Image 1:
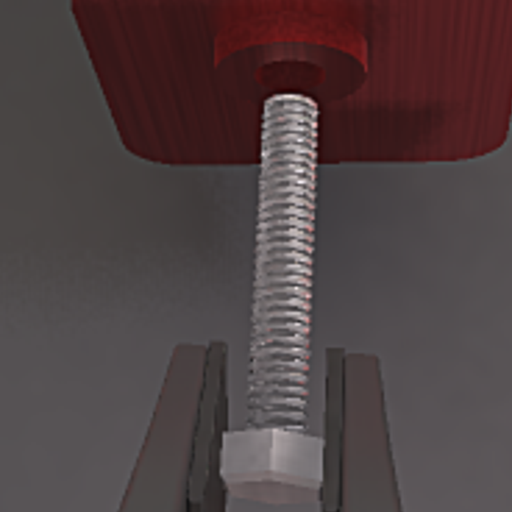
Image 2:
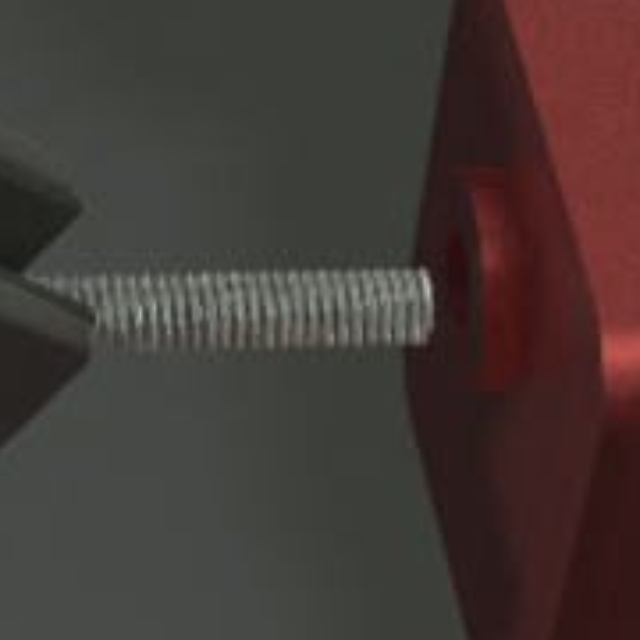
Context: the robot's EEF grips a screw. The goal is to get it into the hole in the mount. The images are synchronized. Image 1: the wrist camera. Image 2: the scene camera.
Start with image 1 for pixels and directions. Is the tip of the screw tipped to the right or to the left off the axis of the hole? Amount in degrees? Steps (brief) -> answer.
Tip at (291, 105)
30 mm back along its center line: (274, 475)
If it were straight, that would be at (295, 480)
The difference has a component of 21.5 px to the left
At about 13.16 px/mm, that's 21.5 / 13.16 = 1.6 mm
Its tail end leans asin(1.6 / 30) = 3° that way, so its tip points to the right
Answer: 3° right
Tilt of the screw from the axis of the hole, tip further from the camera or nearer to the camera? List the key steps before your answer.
If it were straight, the screw would be seen about 67° from end-on
It's seen about 64° from end-on
Its tail end leans 67 - 64 = 3° nearer to the camera, so its tip points further from the camera
Answer: Further
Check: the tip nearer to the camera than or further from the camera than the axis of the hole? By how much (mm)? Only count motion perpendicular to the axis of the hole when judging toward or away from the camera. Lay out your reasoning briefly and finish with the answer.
Image 1: tip at (291, 105), hole at (290, 75)
Image 2: tip at (425, 307), hole at (458, 281)
Let g be the gap along the axis, d the offset away from image 1's camera, and s the offset to the right in image 1
s ≈ 0.1 mm
In image 1 it looks 2.6 mm out along the axis: 0.91 g + 0.41 d = 2.6
In image 2 it looks 1.4 mm across the axis (down is positive): 0.64 d + 0.77 s = 1.4
Solving: g = 1.9 mm, d = 2.1 mm
Answer: 2.1 mm further
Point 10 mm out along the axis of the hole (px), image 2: (302, 294)
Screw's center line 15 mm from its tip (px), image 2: (191, 311)
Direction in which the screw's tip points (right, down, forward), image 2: [0.99, -0.04, 0.13]
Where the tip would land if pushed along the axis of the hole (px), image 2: (453, 304)
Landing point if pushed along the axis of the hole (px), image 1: (290, 86)
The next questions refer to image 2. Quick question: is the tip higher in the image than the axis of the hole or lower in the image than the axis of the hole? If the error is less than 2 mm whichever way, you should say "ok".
ok
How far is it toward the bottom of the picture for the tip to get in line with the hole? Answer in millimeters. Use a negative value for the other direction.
-1.4
